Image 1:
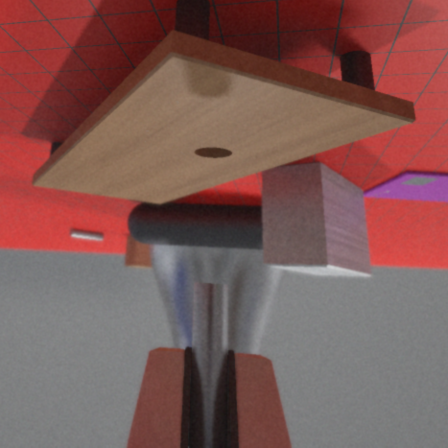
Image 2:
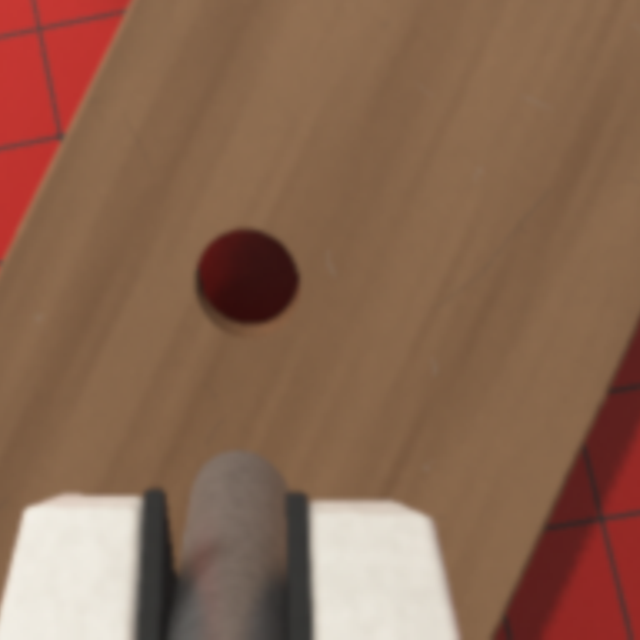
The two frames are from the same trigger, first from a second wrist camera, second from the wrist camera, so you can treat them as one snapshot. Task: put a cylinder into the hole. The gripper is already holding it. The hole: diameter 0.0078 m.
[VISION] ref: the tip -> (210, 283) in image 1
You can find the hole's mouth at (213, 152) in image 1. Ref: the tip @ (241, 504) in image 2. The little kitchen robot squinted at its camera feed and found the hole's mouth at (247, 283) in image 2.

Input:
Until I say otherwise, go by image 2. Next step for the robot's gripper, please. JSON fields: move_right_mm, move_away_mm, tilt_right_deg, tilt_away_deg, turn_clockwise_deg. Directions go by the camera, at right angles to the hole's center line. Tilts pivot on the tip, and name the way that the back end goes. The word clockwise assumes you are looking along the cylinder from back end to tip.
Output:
{"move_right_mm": -1.0, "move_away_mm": -6.0, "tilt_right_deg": 0, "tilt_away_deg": 0, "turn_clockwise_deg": 0}
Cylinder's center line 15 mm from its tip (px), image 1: (209, 385)
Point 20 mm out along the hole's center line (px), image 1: (211, 255)
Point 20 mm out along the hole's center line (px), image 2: (238, 365)
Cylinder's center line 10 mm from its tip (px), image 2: (234, 581)
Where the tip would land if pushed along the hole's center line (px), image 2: (252, 370)
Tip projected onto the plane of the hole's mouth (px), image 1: (213, 143)
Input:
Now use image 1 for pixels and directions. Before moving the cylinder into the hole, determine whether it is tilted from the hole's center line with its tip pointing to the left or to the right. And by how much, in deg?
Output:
0°
